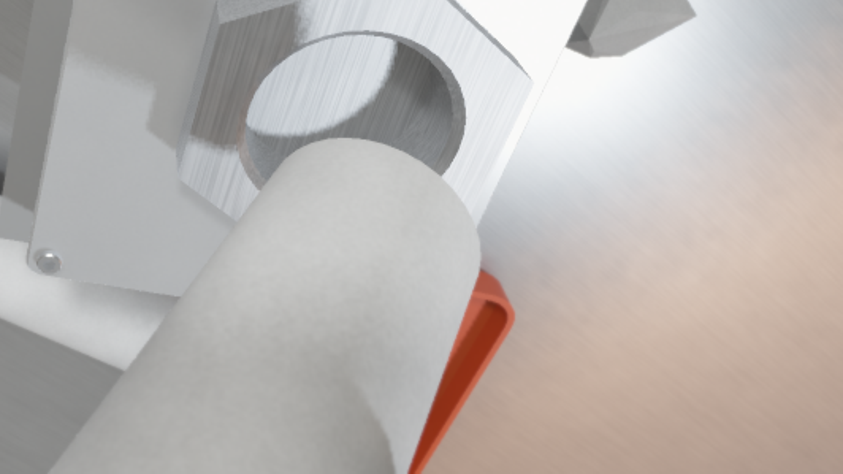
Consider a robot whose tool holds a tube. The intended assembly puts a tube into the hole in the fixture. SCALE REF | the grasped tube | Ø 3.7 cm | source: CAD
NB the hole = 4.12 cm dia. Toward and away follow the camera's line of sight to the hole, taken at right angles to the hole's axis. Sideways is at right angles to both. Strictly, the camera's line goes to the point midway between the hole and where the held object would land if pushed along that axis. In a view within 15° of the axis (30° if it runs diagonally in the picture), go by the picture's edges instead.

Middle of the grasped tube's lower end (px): [367, 233]
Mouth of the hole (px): [350, 131]
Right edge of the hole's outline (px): [453, 99]
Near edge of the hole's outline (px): [321, 46]
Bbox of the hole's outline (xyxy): [247, 40, 455, 213]
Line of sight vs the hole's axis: 35.6 deg
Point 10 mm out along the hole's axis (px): [361, 161]
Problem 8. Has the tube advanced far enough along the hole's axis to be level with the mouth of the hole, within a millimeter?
No
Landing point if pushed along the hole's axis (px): [334, 136]
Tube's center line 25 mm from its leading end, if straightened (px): [404, 345]
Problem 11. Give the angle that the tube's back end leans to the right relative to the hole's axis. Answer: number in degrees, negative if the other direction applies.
-27.7
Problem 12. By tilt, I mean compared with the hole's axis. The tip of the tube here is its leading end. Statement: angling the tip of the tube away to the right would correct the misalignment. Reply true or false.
false
